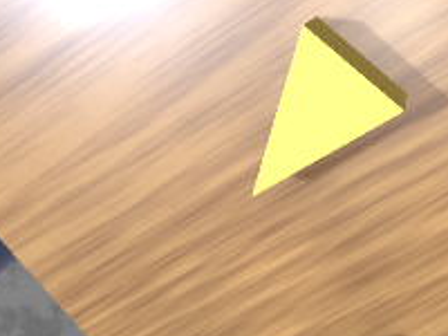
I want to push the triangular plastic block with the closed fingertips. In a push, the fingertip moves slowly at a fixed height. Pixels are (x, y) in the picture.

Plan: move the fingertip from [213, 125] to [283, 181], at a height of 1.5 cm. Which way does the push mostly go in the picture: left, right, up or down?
right

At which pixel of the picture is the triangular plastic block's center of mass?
[325, 104]

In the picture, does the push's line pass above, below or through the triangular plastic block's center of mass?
Below it

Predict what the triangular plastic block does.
It slides, and turns counterclockwise by about 35° (seen from above).
